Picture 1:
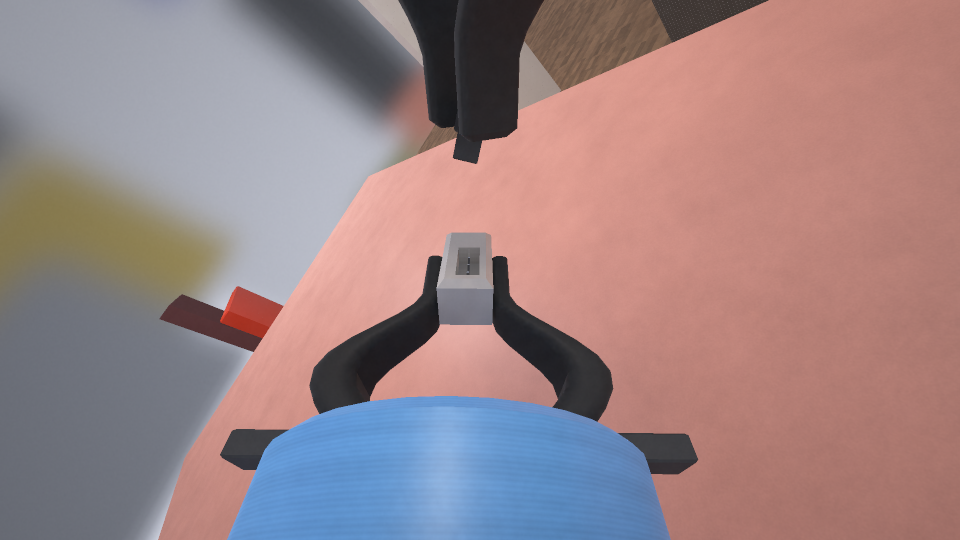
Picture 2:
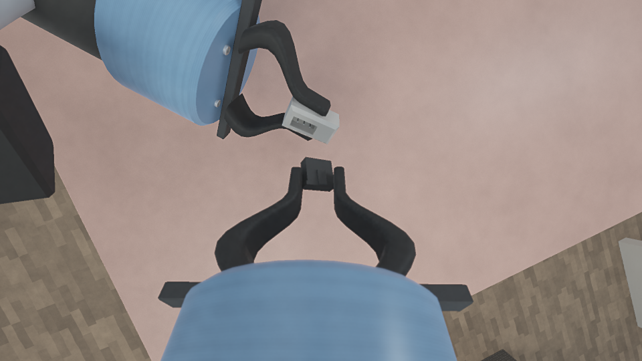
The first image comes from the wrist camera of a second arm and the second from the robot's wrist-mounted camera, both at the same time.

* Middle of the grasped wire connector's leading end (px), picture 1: [465, 161]
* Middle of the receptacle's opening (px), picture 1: [468, 260]
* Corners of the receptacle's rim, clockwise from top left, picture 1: [458, 247], [479, 247], [479, 275], [455, 274]
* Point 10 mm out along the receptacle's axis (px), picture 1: [467, 231]
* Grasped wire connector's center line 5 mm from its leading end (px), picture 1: [469, 142]
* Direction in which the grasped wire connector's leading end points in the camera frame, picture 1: [-0.23, 0.93, 0.31]
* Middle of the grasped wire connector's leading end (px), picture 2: [315, 161]
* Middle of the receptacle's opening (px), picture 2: [303, 125]
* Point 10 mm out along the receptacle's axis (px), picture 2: [302, 135]
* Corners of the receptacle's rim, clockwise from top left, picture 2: [293, 116], [317, 126], [312, 134], [289, 125]
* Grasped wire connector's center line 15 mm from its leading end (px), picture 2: [318, 186]
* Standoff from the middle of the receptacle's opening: 27.8 mm
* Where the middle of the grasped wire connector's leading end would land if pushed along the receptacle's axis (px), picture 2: [317, 130]
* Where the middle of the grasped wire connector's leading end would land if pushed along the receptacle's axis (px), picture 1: [467, 245]

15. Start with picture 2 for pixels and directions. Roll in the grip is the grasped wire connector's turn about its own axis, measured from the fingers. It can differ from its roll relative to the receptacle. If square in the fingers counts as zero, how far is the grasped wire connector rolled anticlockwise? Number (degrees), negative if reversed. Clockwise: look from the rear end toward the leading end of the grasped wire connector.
-29

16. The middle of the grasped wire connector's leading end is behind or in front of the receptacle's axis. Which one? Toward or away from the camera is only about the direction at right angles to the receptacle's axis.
Behind

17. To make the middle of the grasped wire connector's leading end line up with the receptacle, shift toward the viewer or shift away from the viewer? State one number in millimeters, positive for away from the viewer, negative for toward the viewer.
-2.5

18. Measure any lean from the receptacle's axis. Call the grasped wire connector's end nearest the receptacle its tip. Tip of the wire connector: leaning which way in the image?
Left

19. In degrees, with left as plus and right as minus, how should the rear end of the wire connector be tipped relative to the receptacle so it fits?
+10°

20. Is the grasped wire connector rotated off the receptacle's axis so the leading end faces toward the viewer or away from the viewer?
Toward

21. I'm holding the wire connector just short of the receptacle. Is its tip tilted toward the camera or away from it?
Toward the camera.
